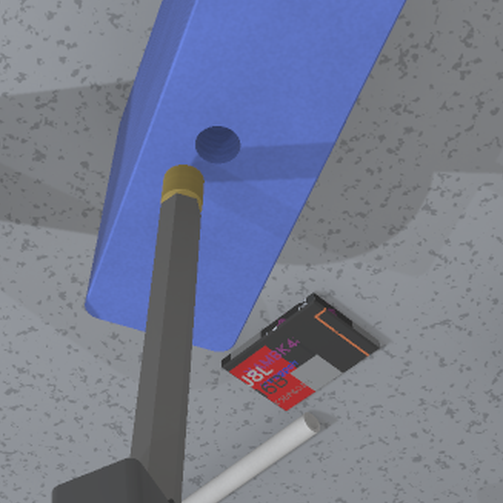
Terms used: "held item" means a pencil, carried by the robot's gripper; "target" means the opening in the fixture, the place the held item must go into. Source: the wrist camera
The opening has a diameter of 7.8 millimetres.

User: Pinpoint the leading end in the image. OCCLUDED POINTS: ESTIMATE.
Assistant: (184, 177)

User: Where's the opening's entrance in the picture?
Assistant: (217, 145)

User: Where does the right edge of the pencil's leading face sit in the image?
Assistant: (198, 178)

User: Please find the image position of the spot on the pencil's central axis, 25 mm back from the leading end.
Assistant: (174, 273)

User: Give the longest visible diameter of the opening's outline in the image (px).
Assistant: 45

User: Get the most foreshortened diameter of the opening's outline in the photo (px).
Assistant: 37

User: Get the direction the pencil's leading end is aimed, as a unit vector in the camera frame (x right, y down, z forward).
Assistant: [0.09, -0.57, 0.82]

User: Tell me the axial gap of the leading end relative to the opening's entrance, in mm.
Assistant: 3

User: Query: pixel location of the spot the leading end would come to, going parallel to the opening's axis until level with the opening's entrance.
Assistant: (185, 167)

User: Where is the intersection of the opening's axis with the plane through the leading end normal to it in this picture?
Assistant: (217, 155)

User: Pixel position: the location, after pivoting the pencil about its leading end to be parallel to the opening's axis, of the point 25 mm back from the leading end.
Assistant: (174, 273)

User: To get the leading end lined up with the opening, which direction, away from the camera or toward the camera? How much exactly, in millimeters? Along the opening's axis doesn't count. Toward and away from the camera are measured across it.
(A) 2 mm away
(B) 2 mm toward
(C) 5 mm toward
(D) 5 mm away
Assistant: C

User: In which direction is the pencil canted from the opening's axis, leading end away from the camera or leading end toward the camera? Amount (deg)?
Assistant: 0°

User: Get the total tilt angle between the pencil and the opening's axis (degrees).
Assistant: 0
